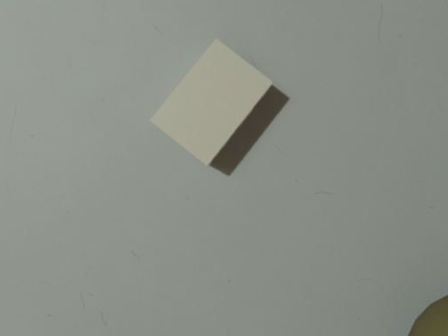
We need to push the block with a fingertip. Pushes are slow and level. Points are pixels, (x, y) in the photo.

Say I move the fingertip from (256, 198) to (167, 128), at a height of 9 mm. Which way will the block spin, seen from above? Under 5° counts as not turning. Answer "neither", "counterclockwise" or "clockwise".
clockwise
